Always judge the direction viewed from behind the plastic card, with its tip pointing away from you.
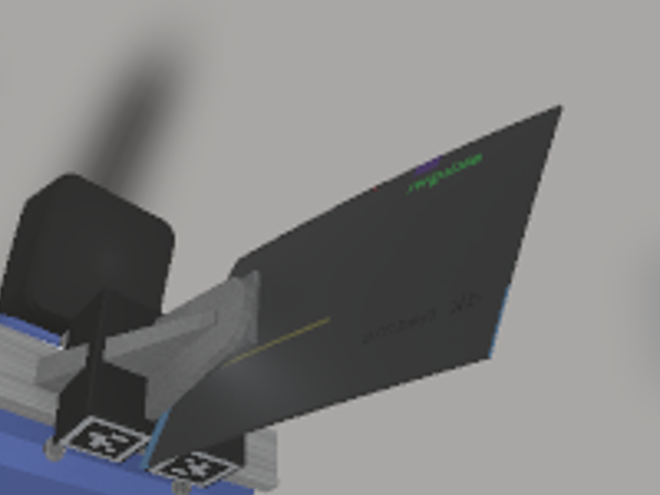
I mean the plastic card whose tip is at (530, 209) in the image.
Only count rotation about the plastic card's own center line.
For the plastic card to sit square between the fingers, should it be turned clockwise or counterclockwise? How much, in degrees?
Clockwise, 16°
